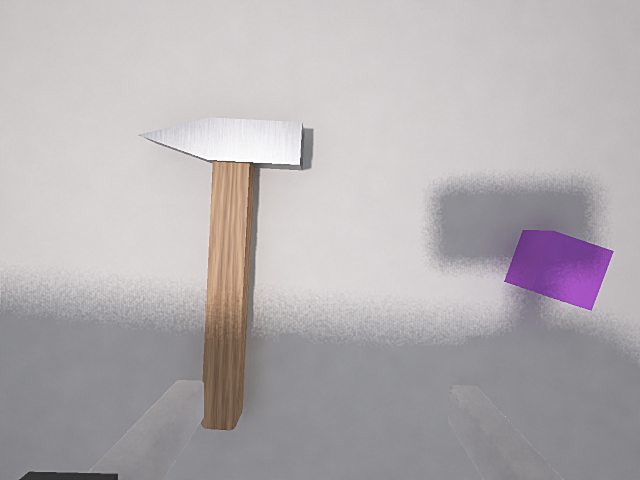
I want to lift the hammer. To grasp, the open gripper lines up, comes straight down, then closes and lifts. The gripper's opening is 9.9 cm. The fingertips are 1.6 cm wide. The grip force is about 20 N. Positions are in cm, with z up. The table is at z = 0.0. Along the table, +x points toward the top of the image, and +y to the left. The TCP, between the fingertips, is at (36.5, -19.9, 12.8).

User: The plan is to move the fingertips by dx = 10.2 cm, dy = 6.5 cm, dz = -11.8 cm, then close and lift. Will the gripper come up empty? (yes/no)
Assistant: no
